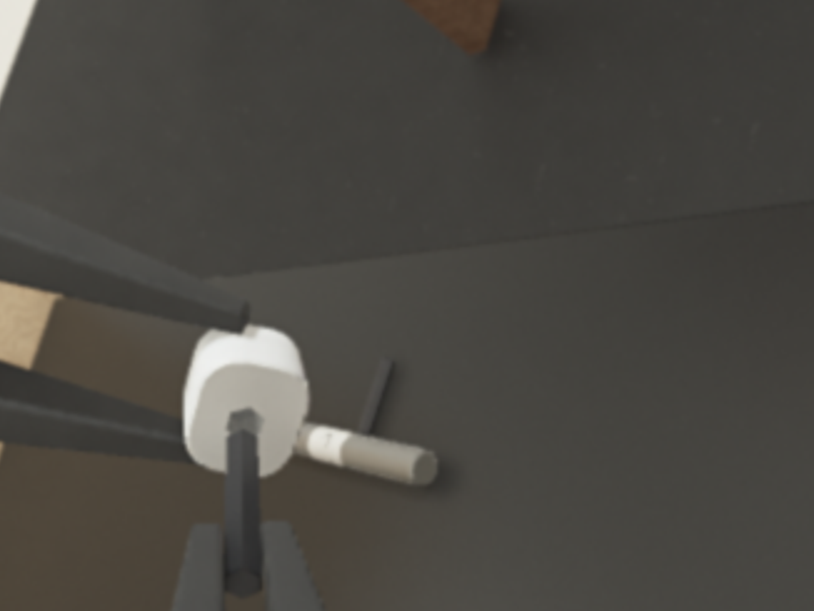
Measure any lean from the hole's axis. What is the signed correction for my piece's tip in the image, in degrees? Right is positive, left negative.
-4°
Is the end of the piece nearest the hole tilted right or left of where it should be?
right
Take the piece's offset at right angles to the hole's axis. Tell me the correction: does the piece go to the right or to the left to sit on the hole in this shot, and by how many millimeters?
To the right, 0.9 millimeters
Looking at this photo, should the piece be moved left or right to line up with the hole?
It should be moved right.
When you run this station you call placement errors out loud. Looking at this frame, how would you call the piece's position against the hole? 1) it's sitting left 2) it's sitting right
1
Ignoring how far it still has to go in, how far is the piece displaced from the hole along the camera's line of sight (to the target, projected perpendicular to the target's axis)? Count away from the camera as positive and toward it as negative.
+2.2 mm
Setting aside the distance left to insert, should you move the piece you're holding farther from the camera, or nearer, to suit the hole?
Nearer
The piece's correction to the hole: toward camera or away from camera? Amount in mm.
Toward camera, 2.2 mm.
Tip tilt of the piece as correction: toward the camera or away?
As correction, the tip should be tilted 3° away from the camera.
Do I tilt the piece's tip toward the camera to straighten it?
No.
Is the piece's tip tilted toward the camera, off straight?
Yes.
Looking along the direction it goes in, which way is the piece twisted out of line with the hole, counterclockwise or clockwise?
It's twisted 15° counterclockwise out of line.
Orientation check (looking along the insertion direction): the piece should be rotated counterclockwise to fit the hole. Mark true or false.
False
